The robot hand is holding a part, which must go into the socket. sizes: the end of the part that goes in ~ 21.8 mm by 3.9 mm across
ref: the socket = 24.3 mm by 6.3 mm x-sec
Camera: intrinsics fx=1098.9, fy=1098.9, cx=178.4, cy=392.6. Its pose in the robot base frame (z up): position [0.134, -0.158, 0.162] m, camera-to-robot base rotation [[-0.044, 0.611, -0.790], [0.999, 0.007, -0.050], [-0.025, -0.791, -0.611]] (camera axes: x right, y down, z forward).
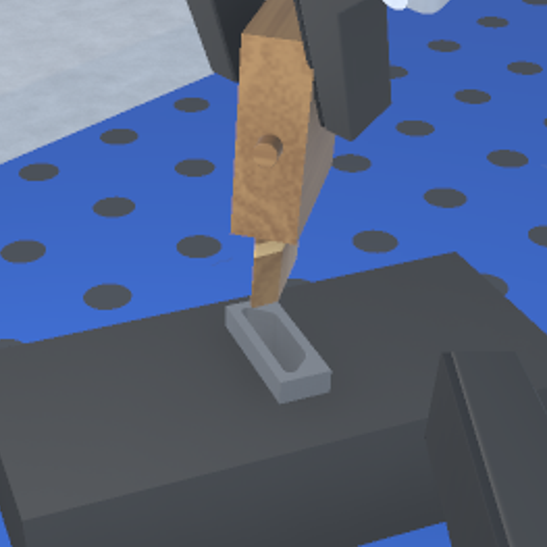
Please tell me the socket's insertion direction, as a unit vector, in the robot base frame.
[0.00, 0.00, -1.00]
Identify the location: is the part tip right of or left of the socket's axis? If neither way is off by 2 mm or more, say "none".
none
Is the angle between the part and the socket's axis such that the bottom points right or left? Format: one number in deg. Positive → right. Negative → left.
-3
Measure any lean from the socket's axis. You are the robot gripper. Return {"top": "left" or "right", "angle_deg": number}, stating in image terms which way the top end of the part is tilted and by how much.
{"top": "right", "angle_deg": 3}
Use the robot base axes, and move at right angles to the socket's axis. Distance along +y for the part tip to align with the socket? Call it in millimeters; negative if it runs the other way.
1.3
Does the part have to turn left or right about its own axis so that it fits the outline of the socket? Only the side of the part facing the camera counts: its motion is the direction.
right
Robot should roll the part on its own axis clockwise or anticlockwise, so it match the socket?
anticlockwise
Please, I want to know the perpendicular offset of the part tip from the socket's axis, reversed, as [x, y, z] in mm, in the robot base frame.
[-20.1, 1.3, 0.0]
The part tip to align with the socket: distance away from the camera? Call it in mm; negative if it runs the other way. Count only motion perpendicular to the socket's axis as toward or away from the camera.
20.1
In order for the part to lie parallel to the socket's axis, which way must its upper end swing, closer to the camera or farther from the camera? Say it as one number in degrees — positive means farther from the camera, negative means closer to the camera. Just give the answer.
1
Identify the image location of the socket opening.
(276, 336)
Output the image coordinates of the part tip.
(276, 277)
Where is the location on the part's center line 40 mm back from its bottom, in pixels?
(296, 51)
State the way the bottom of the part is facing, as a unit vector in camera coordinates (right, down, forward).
[-0.02, 0.78, 0.63]
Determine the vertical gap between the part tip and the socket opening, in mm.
26.3 mm
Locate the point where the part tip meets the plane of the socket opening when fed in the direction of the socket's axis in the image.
(272, 398)
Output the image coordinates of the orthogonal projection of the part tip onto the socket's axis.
(280, 220)
